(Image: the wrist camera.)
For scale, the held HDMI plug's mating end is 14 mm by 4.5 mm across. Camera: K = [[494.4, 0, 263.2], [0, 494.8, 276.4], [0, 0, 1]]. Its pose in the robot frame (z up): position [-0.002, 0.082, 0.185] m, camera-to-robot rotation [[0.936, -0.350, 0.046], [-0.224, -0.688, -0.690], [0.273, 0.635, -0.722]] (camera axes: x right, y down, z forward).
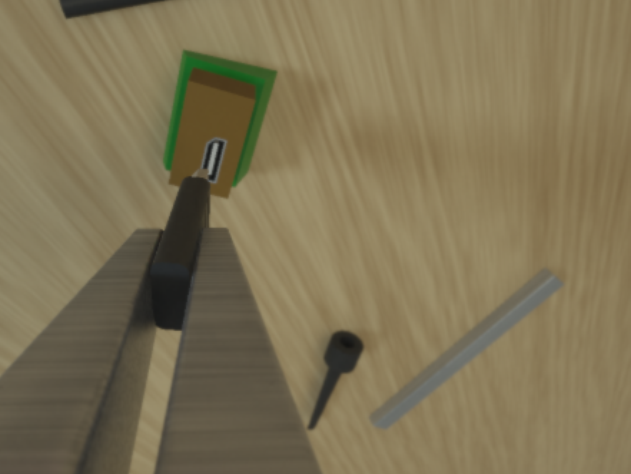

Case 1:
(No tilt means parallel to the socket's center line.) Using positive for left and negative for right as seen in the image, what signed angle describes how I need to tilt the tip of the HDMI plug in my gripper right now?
2°
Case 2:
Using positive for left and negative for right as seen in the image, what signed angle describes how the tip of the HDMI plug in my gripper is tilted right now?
-2°
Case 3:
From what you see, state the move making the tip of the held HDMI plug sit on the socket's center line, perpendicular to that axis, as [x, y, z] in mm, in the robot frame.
[1.3, -1.8, 0.6]
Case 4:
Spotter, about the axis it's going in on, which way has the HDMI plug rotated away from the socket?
Counterclockwise
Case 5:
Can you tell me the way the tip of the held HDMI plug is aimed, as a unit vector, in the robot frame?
[0.26, -0.16, -0.95]
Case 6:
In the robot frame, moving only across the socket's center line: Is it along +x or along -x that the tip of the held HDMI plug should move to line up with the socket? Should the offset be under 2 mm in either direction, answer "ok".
ok
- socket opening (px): (212, 160)
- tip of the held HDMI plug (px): (200, 191)
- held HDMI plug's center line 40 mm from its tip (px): (177, 273)
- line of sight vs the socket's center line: 24°
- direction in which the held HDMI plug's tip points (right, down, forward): [0.02, -0.59, 0.81]
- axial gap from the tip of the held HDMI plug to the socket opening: 24.6 mm
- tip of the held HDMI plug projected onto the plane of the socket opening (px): (206, 156)
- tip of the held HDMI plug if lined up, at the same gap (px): (206, 195)
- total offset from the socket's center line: 2.3 mm
